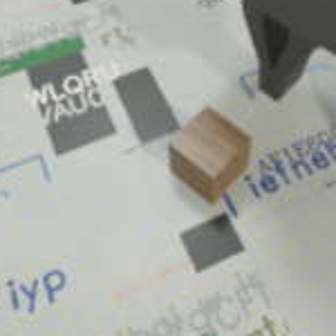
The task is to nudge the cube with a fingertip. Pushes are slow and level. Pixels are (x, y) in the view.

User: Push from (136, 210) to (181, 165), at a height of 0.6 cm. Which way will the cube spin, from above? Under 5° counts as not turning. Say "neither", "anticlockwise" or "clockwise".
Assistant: clockwise
